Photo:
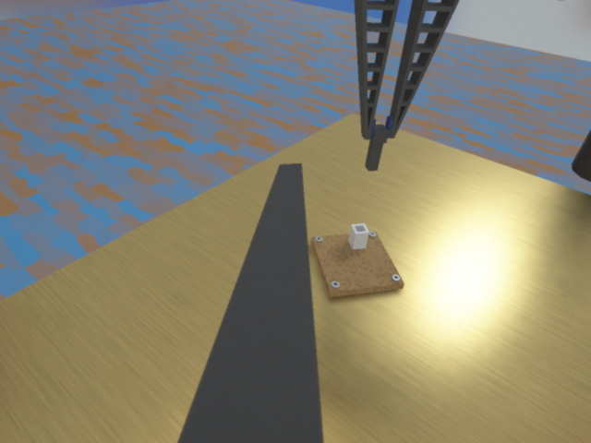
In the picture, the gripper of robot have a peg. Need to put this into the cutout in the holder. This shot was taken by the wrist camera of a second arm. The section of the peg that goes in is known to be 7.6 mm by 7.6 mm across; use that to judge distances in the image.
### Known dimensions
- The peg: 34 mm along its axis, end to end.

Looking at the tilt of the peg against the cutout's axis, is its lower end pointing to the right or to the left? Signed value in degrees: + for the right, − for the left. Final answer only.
0
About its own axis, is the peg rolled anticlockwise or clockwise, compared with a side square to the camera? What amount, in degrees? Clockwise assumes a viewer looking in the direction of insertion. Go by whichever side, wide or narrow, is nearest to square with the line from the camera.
Hard to tell from this view: somewhere between 16° anticlockwise and 59° anticlockwise. A closer look or another angle would help.
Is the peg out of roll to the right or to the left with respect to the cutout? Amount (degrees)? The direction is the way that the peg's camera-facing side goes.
Unclear from this view: somewhere between 29° left and 14° right. I'd look again from closer, or from another side.
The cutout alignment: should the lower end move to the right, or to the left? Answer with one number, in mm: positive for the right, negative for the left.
+1.2
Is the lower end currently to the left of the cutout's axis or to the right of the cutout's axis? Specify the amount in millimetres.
1.2 mm left
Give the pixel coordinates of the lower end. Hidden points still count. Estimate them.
(371, 168)
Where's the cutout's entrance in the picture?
(360, 228)
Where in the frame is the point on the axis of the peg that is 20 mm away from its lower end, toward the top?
(375, 145)
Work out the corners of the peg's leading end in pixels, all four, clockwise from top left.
(365, 166), (373, 166), (376, 170), (368, 171)
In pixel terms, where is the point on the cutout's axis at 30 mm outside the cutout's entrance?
(366, 199)
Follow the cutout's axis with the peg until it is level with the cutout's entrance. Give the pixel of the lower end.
(359, 226)
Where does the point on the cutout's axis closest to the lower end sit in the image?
(372, 170)
